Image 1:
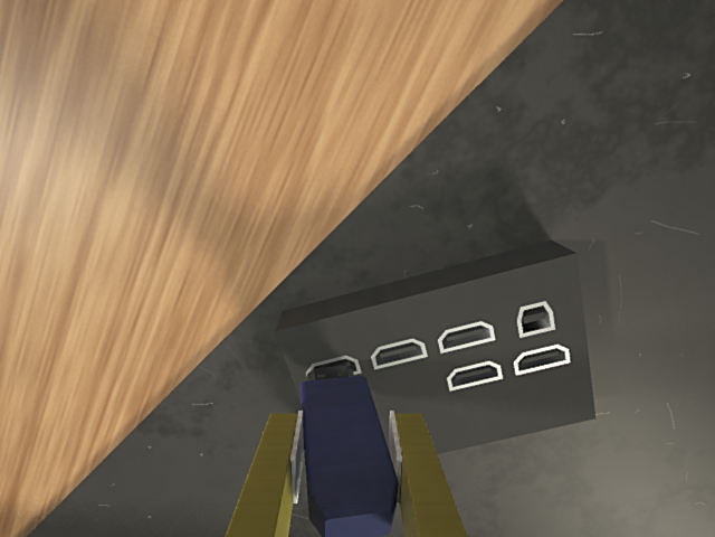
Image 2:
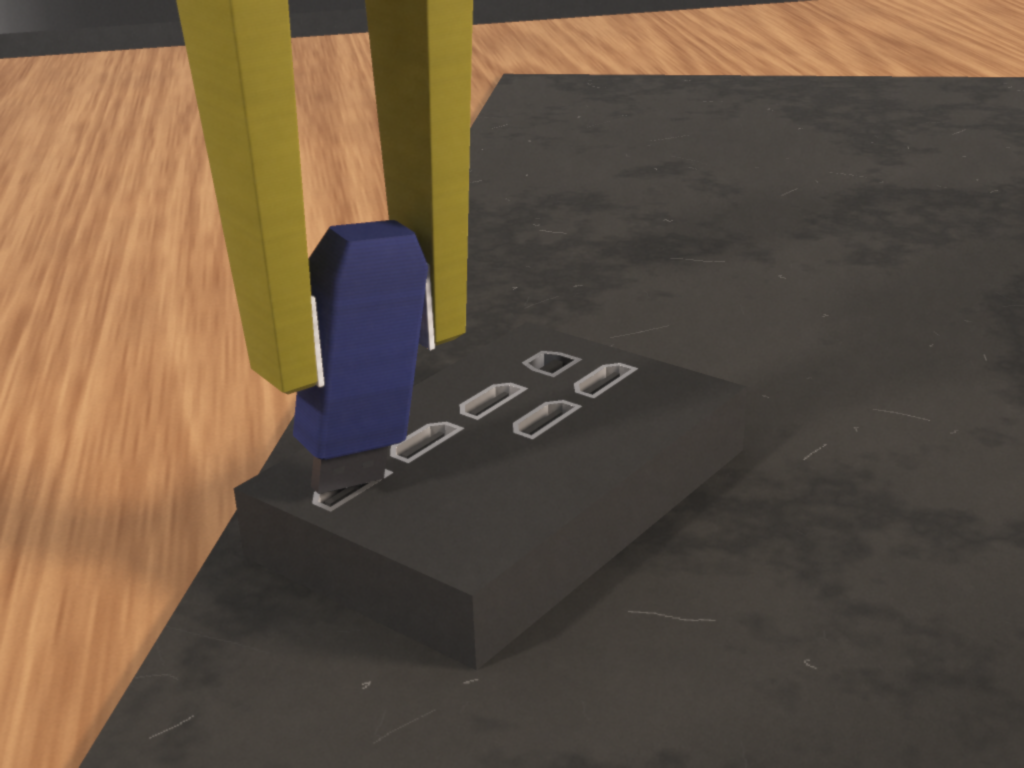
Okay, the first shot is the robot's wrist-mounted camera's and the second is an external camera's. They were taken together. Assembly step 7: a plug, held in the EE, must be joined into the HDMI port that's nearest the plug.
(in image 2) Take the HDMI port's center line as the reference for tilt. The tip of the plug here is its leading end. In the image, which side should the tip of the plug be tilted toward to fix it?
Right
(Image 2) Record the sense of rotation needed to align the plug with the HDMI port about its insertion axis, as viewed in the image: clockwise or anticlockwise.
anticlockwise
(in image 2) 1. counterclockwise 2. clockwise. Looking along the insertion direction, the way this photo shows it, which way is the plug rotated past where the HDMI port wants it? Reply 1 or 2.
2
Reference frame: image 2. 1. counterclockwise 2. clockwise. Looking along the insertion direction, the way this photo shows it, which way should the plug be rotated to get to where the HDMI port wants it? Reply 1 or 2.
1
